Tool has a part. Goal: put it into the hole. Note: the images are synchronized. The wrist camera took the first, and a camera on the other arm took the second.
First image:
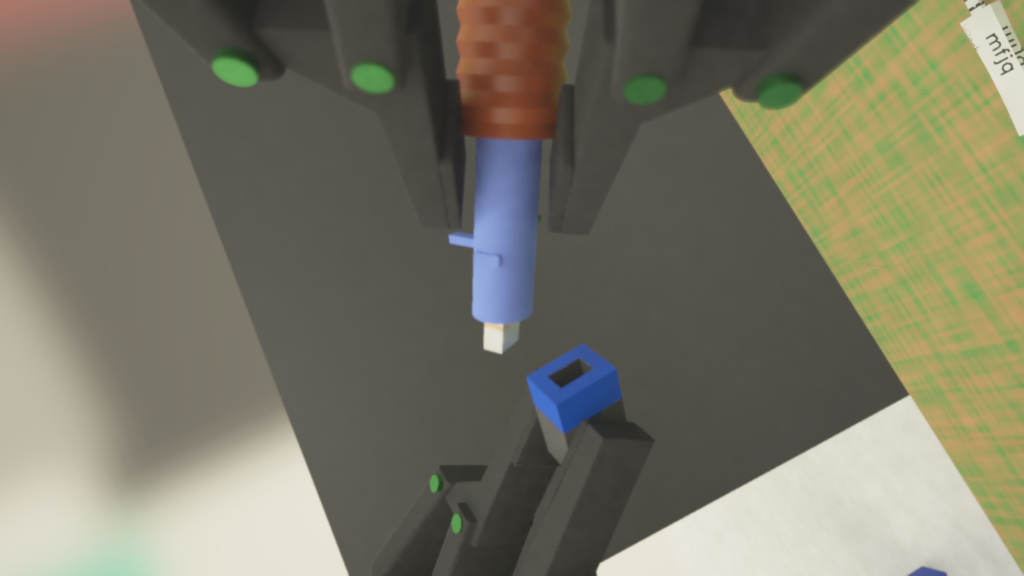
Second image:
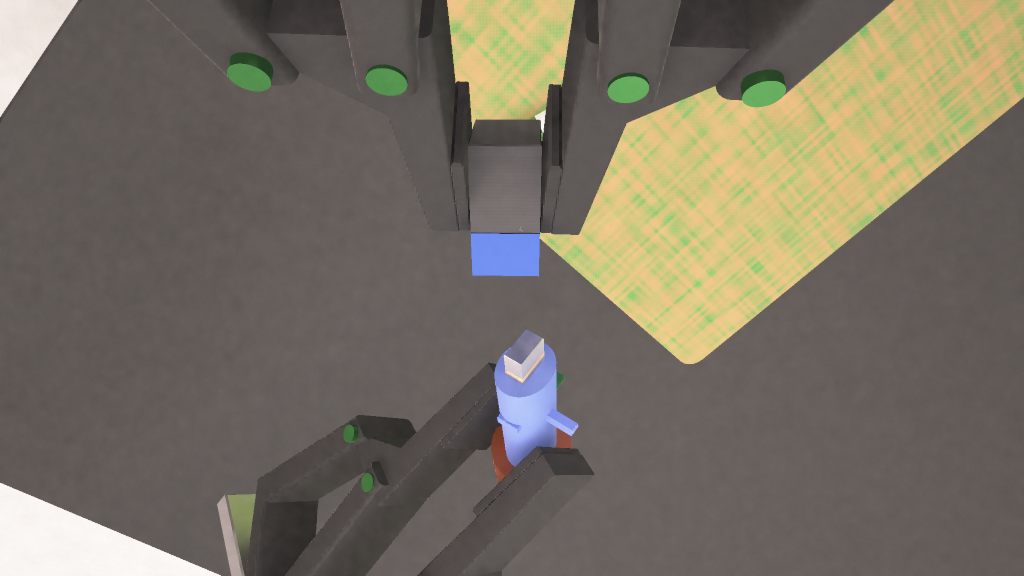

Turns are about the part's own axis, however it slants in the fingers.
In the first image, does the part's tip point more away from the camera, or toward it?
Away

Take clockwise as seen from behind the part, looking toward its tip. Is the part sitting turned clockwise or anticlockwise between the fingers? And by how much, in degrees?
Clockwise, 26.5°
